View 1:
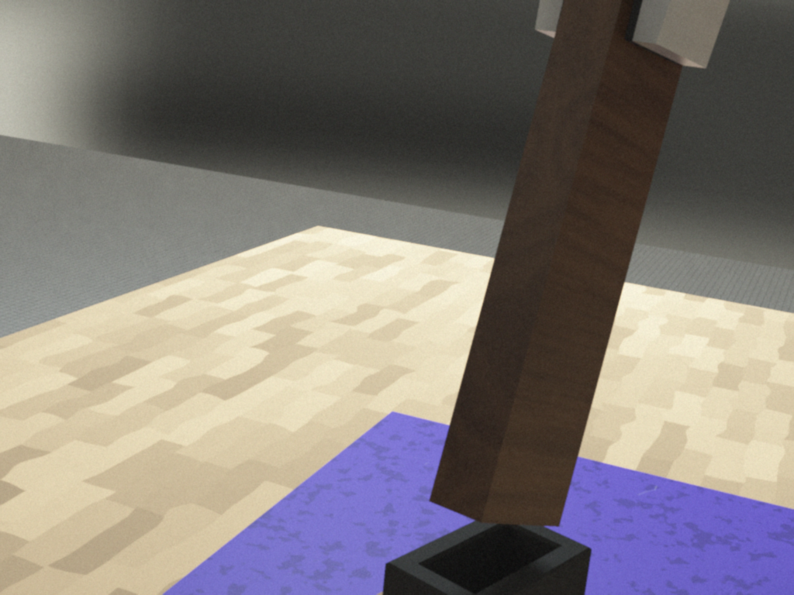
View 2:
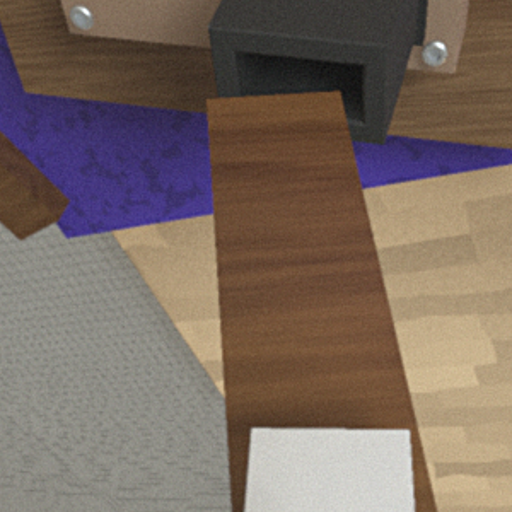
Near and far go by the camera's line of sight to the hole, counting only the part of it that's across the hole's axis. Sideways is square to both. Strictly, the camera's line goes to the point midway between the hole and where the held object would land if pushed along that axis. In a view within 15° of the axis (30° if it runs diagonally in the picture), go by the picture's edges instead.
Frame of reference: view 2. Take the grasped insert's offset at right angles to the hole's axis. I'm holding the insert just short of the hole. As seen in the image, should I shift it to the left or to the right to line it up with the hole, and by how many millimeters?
To the right, 1.9 mm
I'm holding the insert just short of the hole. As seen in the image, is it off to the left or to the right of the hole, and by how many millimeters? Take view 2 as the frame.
To the left, 1.9 mm
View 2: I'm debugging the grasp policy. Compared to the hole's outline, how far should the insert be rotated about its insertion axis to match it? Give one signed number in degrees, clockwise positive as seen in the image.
-2°
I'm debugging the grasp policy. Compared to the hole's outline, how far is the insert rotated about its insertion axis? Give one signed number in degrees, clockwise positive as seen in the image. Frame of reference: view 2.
2°
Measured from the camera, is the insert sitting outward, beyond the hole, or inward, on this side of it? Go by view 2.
Outward
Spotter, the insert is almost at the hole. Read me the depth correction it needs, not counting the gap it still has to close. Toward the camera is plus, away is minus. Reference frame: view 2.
+2.6 mm
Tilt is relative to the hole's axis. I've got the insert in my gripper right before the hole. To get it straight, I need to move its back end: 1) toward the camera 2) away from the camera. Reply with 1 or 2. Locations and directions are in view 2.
2
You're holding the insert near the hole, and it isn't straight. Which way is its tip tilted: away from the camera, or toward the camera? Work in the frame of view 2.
away
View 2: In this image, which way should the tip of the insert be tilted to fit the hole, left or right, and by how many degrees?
Right, 16 degrees
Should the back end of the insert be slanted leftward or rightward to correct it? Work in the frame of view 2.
It should be slanted leftward.
